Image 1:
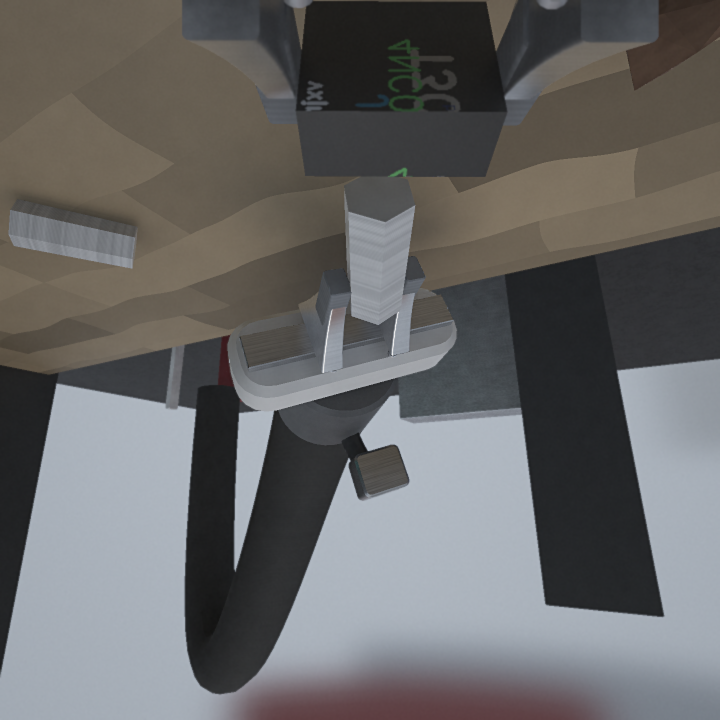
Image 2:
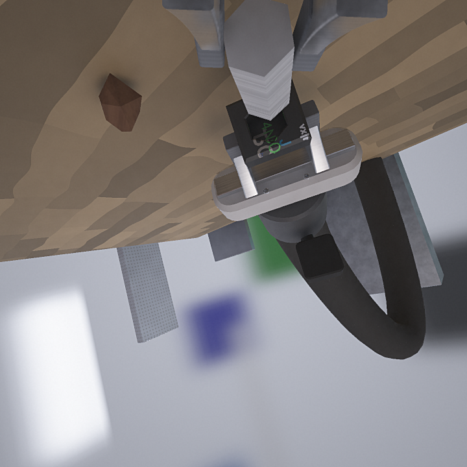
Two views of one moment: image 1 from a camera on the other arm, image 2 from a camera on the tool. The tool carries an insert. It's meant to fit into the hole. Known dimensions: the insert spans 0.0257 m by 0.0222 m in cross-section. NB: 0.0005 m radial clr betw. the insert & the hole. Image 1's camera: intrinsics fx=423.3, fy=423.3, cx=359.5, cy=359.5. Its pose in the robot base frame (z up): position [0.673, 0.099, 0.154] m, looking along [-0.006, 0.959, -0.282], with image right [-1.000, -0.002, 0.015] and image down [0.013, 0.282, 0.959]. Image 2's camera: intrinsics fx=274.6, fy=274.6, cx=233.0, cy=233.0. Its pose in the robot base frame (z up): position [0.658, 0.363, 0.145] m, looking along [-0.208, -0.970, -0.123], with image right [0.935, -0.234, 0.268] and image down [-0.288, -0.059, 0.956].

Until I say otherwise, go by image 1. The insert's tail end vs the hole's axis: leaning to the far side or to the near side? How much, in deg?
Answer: 6° to the near side
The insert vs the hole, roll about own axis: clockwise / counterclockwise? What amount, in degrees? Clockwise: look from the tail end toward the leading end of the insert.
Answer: 8° clockwise
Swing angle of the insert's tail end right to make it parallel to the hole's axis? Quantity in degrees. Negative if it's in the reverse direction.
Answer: 0
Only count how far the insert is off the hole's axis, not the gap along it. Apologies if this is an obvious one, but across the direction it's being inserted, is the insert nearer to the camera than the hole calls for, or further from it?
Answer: further
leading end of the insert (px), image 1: (378, 195)
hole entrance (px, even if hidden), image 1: (396, 128)
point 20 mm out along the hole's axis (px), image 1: (391, 185)
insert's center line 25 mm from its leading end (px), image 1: (376, 248)
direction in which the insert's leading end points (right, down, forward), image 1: [0.00, -0.49, -0.87]
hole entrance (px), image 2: (265, 121)
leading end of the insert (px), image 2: (266, 96)
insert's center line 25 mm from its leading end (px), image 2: (263, 77)
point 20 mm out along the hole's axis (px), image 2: (263, 109)
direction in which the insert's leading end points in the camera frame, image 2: [0.17, -0.15, 0.97]
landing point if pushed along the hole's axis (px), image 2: (269, 114)
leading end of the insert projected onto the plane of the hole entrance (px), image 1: (383, 121)
